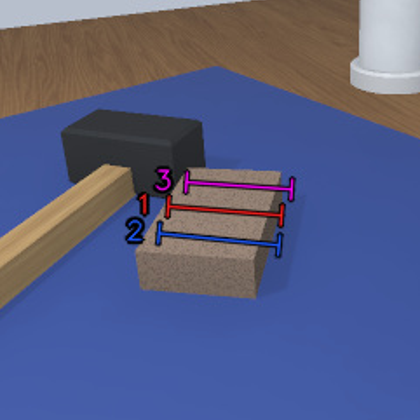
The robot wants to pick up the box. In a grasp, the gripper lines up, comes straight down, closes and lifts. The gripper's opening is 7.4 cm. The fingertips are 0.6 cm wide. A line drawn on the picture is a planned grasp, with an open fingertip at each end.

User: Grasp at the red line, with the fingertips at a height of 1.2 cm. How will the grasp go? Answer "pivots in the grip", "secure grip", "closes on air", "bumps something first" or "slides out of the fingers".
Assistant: secure grip
